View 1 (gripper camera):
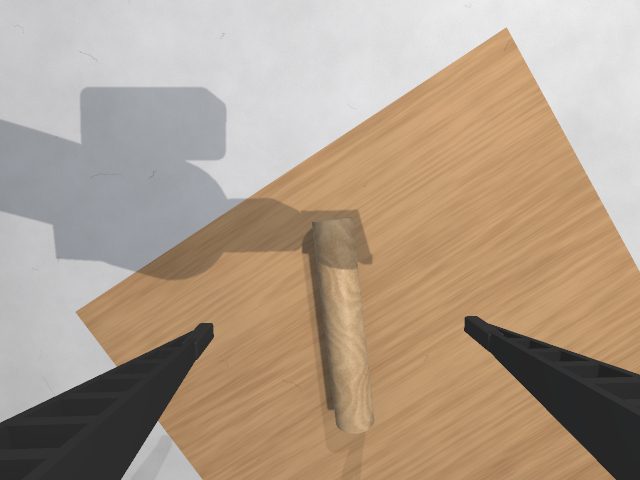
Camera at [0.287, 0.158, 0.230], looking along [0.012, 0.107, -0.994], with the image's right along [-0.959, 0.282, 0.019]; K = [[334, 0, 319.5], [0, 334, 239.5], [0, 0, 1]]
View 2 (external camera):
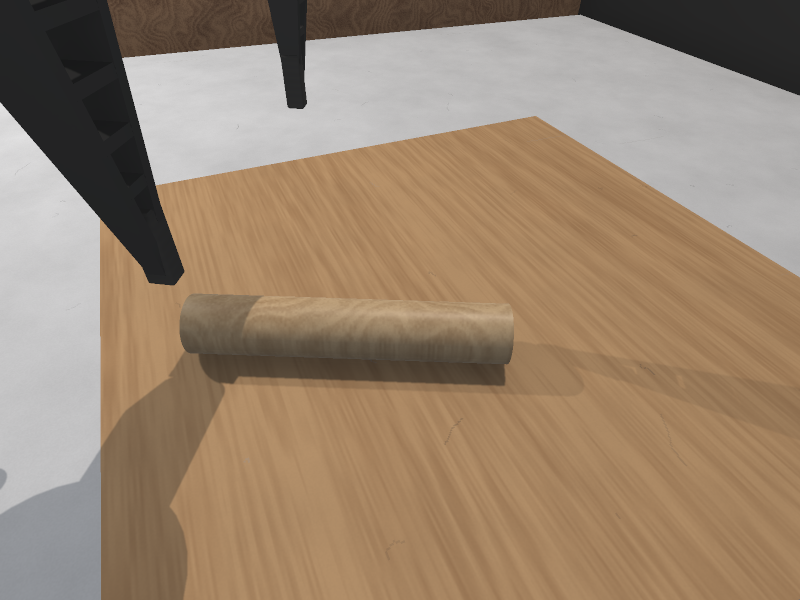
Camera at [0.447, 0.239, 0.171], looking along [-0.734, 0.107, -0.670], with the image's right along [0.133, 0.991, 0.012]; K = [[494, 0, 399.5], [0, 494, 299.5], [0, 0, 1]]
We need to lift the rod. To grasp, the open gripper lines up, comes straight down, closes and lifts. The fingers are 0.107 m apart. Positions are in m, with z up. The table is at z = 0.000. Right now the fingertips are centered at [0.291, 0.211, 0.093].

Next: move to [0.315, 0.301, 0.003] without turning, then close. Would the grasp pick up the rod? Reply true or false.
true

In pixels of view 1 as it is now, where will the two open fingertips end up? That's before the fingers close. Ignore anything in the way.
[258, 409] and [406, 405]

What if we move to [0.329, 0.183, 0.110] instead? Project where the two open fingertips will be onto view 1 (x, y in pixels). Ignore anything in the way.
[77, 306] and [368, 299]

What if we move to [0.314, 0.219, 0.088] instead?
[174, 357] and [415, 350]

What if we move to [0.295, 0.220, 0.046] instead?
[236, 315] and [424, 310]

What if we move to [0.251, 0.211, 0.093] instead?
[304, 304] and [553, 297]
